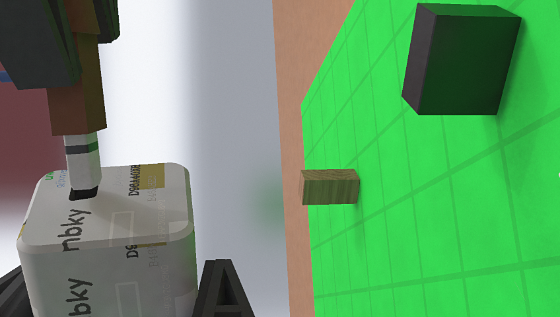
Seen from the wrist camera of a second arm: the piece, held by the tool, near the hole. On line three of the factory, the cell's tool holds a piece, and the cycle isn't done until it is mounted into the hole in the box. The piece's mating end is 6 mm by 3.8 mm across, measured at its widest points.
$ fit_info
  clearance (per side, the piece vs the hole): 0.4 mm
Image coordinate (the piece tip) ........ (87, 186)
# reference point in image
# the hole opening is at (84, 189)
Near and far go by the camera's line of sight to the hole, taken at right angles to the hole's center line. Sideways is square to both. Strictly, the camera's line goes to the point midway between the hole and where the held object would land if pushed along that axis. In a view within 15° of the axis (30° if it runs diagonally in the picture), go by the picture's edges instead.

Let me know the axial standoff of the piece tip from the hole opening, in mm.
1 mm

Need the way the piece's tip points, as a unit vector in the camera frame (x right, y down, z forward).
[0.06, 0.98, 0.17]

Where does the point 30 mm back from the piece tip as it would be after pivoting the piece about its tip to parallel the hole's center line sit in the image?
(58, 9)

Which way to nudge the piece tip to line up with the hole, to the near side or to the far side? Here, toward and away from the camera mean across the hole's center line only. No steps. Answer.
far side

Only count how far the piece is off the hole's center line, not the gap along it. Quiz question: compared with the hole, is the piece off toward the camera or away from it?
Toward it

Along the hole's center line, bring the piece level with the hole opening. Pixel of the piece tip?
(88, 194)

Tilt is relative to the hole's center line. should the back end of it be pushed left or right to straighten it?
left

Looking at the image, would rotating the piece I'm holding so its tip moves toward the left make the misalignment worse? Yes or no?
Yes

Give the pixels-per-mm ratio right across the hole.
6.1

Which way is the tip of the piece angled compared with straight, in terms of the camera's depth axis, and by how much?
Toward the camera, 19°

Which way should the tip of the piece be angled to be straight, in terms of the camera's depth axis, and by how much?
Away from the camera, 19°

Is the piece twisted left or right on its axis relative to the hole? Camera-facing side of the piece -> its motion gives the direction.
left
